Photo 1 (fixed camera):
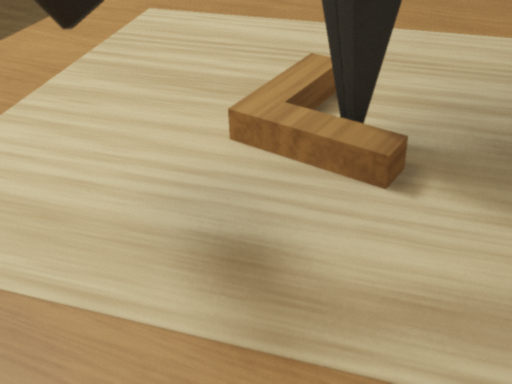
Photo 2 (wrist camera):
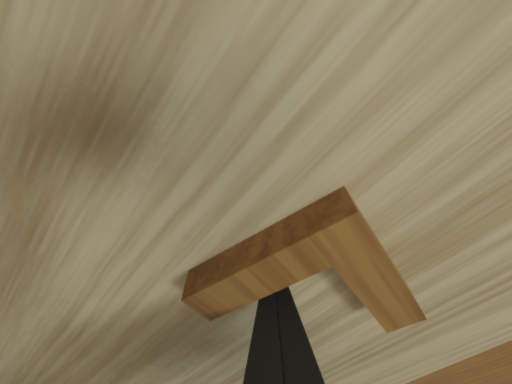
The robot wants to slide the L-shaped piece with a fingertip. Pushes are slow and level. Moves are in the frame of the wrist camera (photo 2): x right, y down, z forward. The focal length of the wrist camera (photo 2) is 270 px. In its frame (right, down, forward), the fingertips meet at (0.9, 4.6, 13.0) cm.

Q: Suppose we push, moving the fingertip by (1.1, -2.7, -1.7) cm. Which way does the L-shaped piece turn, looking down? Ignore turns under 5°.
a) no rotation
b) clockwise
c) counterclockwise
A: b

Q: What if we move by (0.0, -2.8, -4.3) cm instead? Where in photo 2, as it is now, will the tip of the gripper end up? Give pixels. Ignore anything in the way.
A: (283, 247)
